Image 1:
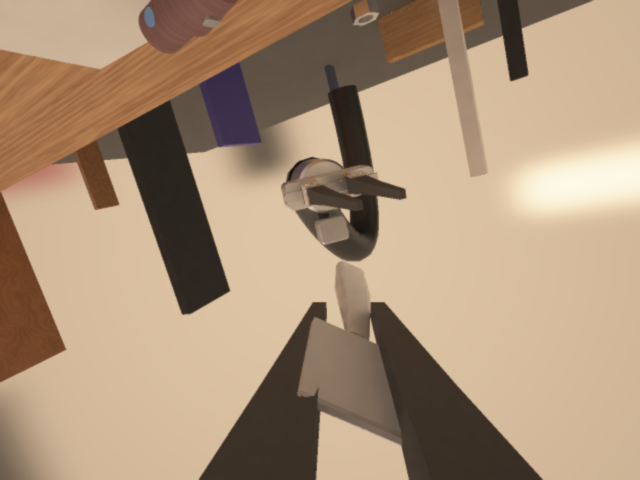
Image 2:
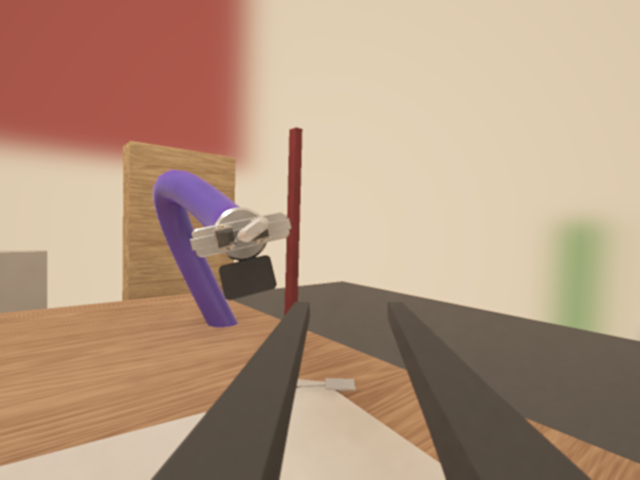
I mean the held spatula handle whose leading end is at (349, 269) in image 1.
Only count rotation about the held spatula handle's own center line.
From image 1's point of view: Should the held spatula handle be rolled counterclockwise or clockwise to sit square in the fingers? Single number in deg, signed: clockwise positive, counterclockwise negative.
-24
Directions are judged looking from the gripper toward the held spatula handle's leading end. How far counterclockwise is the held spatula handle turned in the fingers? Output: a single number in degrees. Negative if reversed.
-24
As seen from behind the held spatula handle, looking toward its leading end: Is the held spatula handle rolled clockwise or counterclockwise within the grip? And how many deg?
clockwise, 24 degrees
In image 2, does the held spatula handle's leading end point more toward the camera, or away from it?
toward
